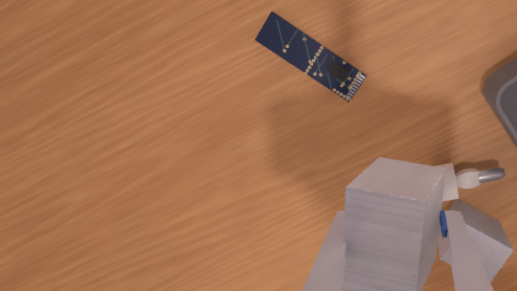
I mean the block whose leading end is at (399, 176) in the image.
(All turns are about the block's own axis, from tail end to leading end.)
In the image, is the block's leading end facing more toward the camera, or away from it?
Toward
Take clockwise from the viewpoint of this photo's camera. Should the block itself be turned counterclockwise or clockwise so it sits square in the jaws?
Counterclockwise
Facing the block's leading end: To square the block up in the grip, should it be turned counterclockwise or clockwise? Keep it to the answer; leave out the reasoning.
Counterclockwise
